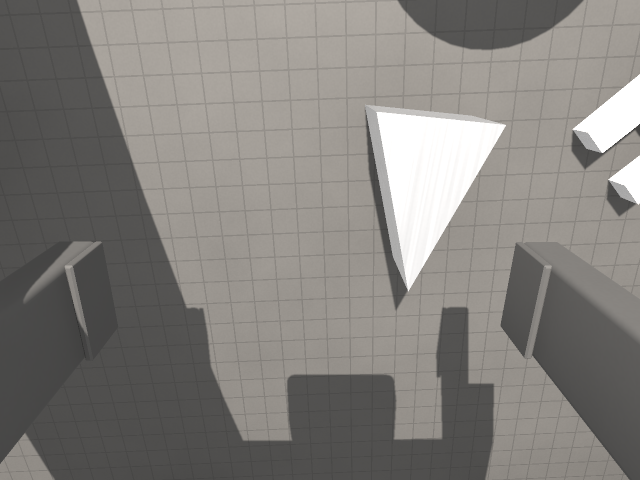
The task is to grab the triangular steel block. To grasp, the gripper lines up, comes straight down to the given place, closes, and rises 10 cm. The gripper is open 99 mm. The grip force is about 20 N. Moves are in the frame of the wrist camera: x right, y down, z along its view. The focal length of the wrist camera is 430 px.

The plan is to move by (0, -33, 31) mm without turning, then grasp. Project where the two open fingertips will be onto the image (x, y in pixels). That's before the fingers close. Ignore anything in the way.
(158, 173) and (466, 174)

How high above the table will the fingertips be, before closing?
25 mm

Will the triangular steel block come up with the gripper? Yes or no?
No

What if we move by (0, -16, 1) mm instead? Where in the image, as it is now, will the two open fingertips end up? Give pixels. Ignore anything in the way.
(112, 222) and (506, 223)

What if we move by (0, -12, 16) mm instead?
(138, 239) and (482, 239)
